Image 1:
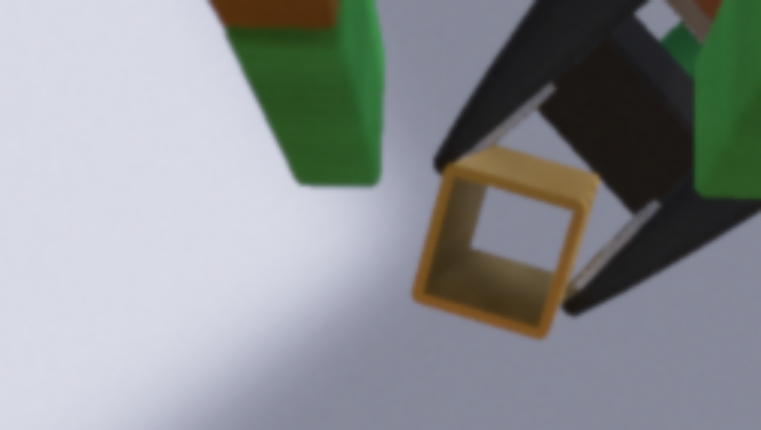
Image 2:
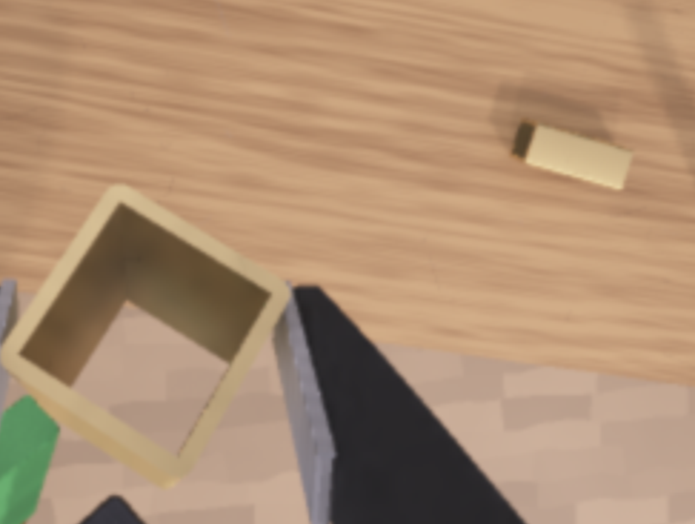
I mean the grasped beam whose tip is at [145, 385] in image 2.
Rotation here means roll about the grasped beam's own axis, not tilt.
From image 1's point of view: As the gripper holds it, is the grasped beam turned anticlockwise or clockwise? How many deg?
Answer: Anticlockwise, 32°
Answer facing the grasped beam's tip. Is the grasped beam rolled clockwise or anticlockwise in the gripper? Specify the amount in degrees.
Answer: Anticlockwise, 32°
